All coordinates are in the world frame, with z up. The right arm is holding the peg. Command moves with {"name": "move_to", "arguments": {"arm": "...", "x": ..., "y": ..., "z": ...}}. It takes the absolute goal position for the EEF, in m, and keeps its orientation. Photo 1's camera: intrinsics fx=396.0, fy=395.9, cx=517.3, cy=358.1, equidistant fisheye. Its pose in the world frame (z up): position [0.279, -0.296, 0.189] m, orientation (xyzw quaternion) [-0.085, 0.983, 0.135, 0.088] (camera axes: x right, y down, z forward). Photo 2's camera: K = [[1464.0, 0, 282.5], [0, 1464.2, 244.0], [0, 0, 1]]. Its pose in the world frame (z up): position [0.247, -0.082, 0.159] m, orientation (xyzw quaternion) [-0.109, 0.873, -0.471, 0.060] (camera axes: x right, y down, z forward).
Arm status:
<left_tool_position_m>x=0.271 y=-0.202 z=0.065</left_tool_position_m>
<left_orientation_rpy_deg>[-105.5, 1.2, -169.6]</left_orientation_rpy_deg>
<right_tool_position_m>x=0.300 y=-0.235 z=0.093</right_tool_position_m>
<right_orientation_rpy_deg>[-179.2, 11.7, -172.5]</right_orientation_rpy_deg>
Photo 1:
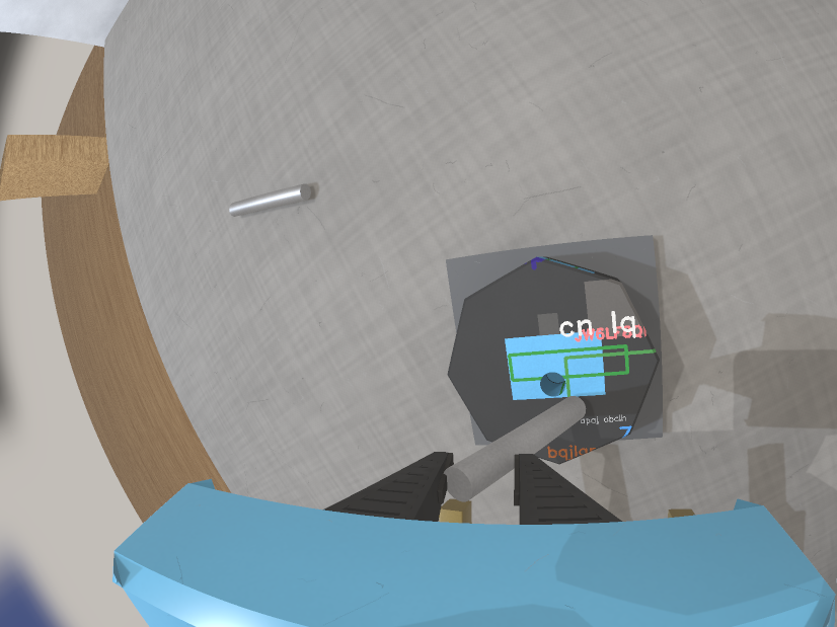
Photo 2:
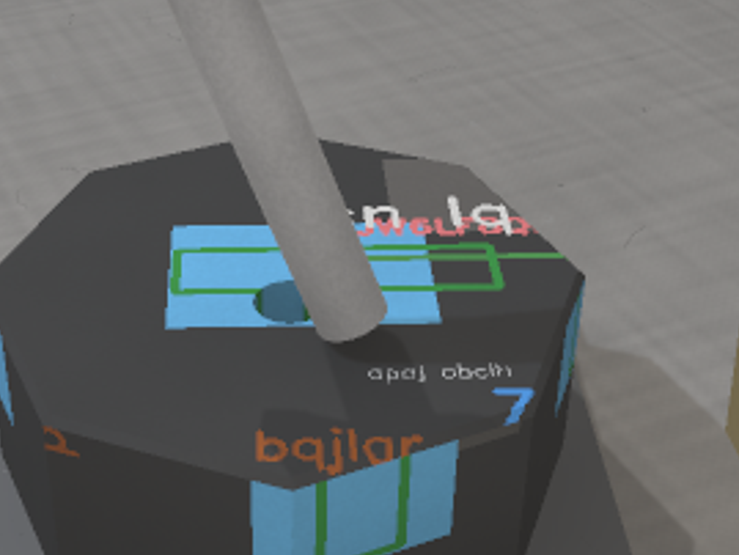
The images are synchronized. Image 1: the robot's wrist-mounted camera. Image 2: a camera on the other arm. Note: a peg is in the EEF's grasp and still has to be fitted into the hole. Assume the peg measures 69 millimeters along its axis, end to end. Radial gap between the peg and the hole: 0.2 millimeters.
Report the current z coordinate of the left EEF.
0.065 m

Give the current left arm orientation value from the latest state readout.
[-105.5, 1.2, -169.6]
